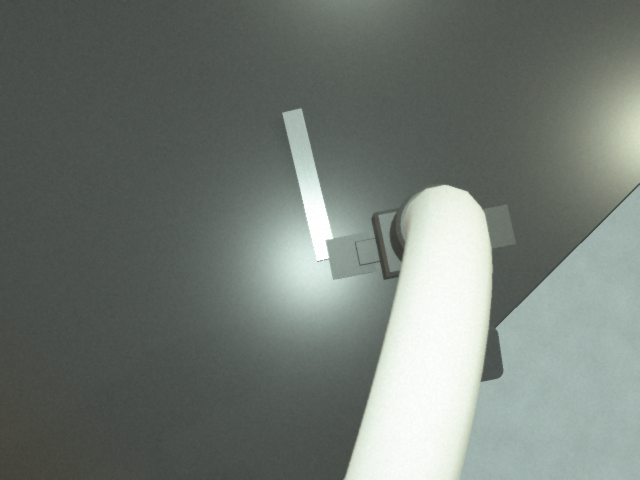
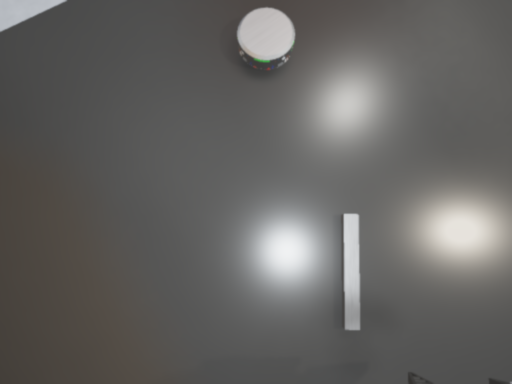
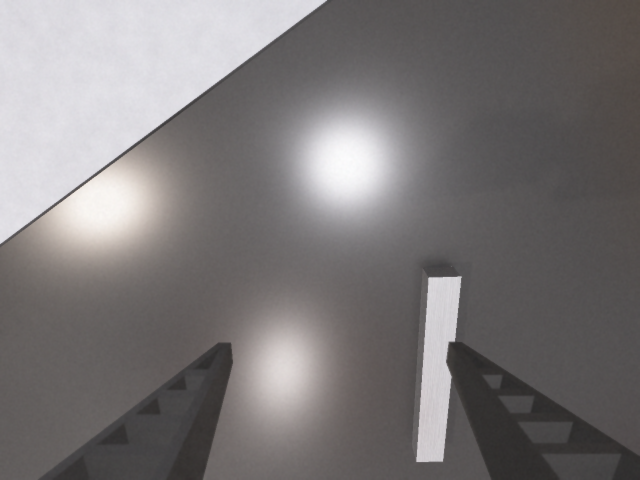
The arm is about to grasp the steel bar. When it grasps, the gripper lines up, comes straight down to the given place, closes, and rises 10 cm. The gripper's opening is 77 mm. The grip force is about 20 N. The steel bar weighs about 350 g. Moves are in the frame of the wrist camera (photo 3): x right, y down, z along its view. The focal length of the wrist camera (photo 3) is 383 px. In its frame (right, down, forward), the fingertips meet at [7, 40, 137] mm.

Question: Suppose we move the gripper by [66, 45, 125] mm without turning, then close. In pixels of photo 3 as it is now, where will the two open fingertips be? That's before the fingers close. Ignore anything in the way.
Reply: [370, 363] and [483, 363]

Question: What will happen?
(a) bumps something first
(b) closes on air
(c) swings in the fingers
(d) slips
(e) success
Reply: e
